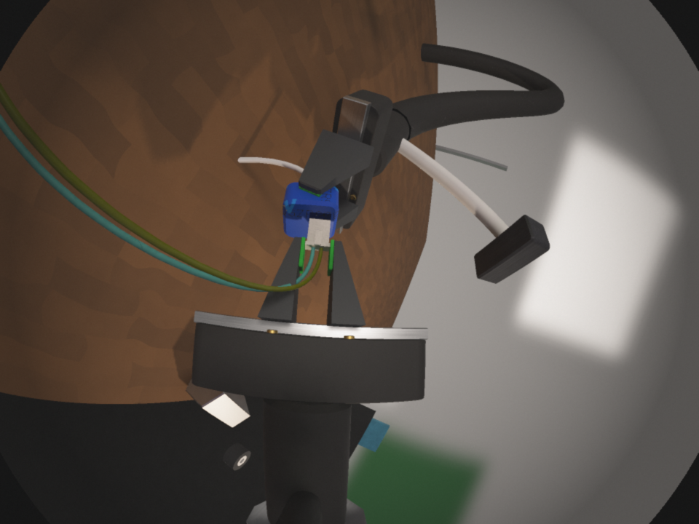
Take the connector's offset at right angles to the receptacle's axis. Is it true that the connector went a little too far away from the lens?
Yes
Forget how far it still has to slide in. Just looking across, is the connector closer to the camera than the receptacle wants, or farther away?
farther away
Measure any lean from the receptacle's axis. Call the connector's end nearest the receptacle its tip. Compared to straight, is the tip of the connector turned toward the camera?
Yes
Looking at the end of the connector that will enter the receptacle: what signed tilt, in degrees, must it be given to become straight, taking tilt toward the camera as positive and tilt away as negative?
-15°
